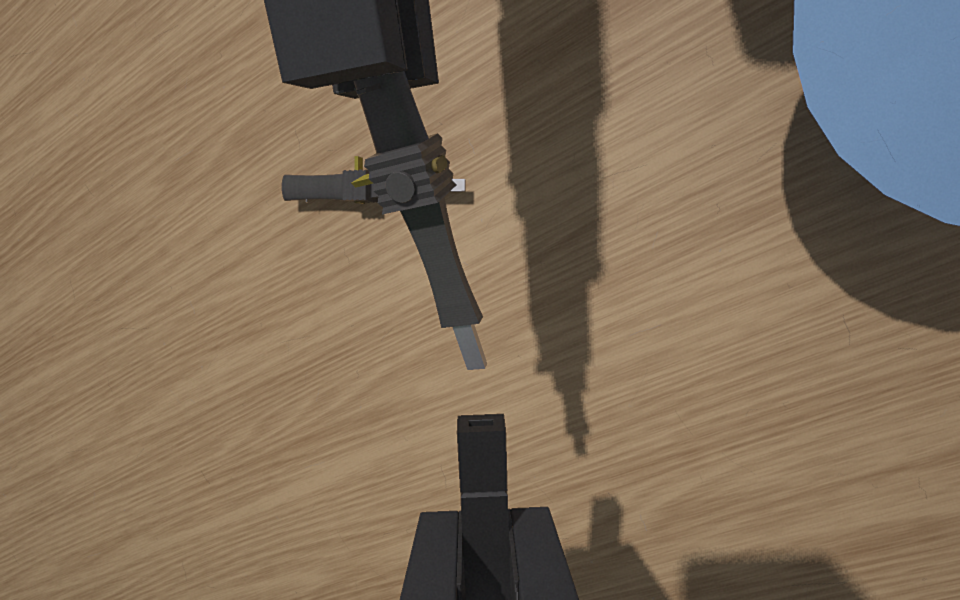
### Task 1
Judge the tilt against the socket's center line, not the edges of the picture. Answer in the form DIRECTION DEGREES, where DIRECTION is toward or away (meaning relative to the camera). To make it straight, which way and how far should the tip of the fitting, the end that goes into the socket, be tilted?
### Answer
toward 7

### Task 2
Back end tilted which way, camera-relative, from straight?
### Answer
Toward the camera.

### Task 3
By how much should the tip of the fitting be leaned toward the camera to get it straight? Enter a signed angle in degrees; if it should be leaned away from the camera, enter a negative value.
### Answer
7°

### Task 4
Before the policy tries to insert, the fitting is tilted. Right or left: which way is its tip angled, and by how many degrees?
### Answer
Right, 14 degrees

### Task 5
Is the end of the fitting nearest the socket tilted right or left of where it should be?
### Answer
right

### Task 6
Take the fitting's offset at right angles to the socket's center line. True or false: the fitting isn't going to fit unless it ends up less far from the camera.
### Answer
True

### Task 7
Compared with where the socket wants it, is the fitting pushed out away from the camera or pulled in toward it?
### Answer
Pushed out

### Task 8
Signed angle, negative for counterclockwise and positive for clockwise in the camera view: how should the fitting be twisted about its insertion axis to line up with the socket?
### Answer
-19°

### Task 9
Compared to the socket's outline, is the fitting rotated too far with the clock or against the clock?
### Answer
with
